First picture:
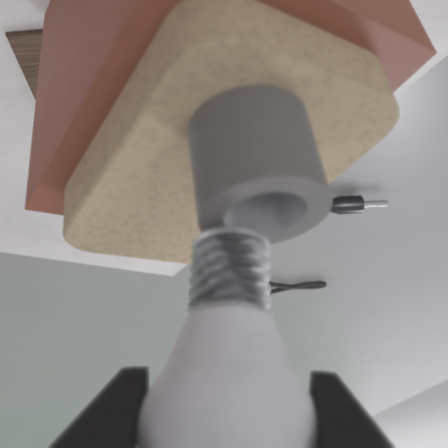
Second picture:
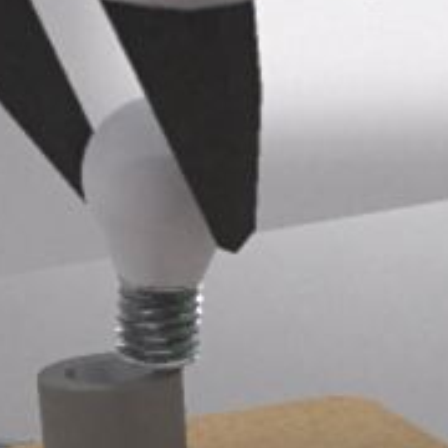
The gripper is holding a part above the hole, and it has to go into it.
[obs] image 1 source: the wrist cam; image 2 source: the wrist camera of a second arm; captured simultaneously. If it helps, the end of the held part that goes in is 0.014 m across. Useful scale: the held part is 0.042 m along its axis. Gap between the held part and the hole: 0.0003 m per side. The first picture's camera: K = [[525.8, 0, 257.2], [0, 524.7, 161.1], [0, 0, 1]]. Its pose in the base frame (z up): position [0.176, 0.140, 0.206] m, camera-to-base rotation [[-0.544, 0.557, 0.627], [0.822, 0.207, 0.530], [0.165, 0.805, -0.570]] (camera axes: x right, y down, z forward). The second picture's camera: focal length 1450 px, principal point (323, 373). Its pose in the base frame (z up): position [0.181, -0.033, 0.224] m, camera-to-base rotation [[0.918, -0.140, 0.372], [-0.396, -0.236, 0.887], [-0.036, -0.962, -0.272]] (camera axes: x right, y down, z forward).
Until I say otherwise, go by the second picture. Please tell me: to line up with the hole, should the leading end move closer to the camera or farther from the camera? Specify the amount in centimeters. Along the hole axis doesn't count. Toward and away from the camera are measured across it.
farther, 0.1 cm
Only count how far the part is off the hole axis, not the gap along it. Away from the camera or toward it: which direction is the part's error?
Toward the camera.
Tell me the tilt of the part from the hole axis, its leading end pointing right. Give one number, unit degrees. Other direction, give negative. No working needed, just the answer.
-5.9
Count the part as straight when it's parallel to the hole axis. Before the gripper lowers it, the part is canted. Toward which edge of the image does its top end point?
Right
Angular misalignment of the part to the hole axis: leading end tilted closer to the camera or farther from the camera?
farther
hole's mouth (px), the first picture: (265, 214)
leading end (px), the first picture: (231, 243)
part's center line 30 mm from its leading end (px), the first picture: (227, 432)
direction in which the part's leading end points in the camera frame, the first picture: [-0.01, -0.81, 0.59]
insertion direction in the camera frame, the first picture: [-0.17, -0.80, 0.57]
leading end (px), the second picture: (156, 355)
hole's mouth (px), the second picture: (109, 370)
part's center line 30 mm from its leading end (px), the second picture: (164, 175)
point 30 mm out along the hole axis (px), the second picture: (95, 188)
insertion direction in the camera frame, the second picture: [0.04, 0.96, 0.27]
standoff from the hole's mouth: 0.2 cm
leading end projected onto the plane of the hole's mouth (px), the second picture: (157, 369)
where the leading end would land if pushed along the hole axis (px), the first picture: (229, 231)
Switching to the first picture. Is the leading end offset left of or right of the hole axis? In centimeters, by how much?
left, 0.7 cm
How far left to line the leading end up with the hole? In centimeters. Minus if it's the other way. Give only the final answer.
-0.7
